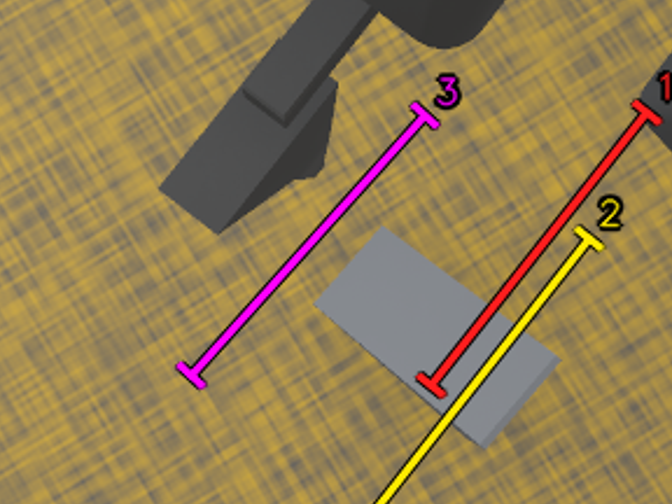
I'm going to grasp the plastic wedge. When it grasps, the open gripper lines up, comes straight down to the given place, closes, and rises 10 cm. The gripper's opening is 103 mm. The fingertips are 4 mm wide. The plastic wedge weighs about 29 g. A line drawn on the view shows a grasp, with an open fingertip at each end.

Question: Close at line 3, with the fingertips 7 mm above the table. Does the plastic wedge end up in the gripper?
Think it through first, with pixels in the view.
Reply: Open fingertips: [191, 375] and [425, 115]
Way in: clear.
Between the pads: nothing. They close 19 mm to the side of it.
Answer: No
